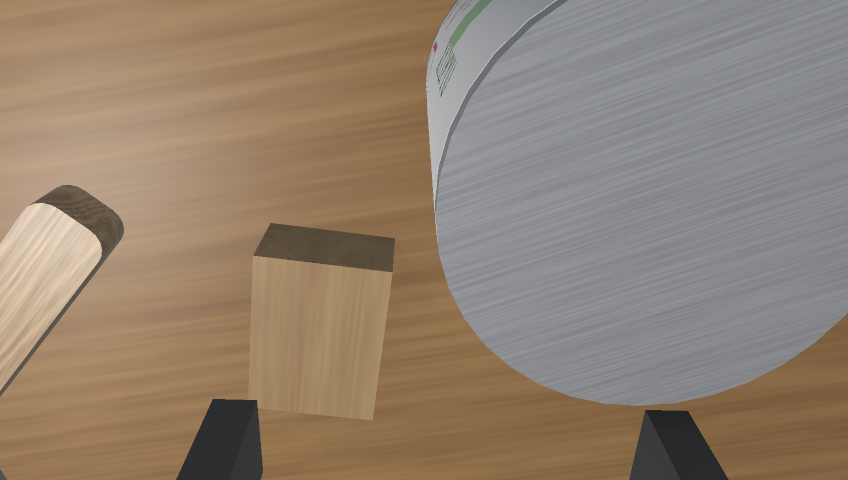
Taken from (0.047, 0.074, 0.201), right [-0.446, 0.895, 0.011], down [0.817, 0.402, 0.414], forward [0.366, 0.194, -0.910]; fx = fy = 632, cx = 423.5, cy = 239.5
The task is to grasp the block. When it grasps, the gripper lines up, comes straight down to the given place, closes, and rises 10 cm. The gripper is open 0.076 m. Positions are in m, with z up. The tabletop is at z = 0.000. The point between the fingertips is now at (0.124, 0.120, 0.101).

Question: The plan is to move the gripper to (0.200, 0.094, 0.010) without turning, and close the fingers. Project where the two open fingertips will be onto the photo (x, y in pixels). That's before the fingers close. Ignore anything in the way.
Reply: (176, 384) and (383, 389)

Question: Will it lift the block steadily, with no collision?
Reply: No.

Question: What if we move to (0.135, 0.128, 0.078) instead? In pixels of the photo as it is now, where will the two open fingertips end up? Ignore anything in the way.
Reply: (298, 411) and (607, 419)

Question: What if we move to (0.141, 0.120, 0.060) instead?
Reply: (273, 372) and (552, 379)

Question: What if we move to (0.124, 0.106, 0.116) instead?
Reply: (168, 467) and (599, 477)
